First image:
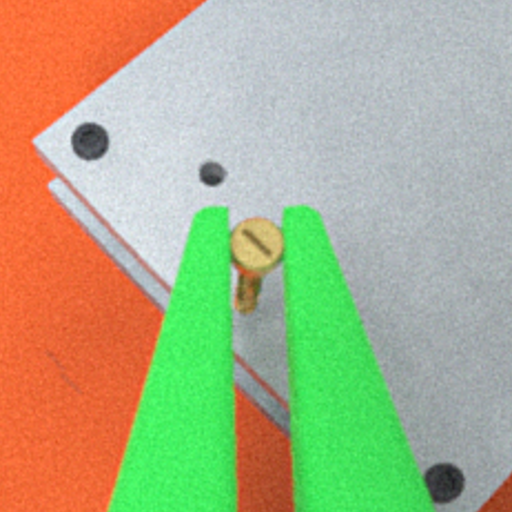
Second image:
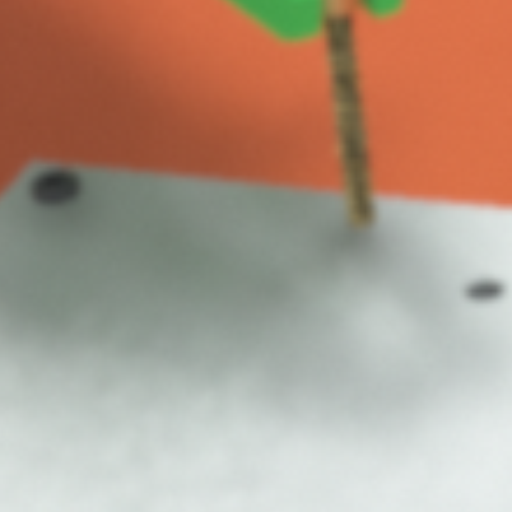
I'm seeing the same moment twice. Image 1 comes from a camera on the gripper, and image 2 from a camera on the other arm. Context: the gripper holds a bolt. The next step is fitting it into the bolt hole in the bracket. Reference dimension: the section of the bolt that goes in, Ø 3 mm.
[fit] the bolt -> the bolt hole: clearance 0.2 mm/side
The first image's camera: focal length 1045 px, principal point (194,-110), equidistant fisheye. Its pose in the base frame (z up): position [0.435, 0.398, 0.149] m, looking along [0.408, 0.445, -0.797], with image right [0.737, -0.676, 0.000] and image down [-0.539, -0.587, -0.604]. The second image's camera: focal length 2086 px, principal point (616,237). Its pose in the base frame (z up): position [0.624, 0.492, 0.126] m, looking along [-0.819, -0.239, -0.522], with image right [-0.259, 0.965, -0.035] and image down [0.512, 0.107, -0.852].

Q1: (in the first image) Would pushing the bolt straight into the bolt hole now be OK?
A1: No. Move the bolt 5.6 mm left and 17.2 mm to the far side. Then slide it straight in.
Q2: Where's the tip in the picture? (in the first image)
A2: (245,303)
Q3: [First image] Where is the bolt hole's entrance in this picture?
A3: (212,172)
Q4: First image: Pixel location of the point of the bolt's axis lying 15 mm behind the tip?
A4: (251,272)
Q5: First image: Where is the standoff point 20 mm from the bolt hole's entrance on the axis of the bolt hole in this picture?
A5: (215,107)
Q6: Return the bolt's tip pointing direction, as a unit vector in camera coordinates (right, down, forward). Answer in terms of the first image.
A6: [0.00, 0.59, 0.81]
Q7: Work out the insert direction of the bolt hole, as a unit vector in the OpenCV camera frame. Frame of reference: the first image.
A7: [0.00, 0.60, 0.80]
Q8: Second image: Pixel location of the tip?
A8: (362,220)
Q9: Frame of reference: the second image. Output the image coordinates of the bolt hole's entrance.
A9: (485,289)
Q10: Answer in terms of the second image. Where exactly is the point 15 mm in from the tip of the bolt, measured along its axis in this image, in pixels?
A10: (345,84)
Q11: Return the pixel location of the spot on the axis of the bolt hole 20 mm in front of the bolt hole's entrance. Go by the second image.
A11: (469,98)
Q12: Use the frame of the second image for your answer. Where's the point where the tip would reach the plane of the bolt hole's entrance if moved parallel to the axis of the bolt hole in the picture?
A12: (362,222)
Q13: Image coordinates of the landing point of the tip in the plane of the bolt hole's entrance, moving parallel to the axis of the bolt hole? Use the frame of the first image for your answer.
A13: (245,304)
